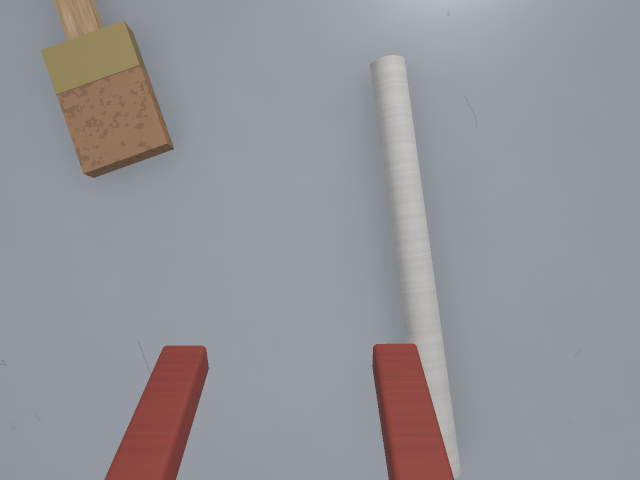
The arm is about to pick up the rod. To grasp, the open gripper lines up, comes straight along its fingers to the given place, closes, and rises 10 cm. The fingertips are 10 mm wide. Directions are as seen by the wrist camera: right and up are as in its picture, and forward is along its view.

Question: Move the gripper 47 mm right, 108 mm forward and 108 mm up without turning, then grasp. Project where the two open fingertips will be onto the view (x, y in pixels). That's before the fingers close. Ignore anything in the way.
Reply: (341, 107) and (438, 106)

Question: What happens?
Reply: It's held firmly, and lifts cleanly.
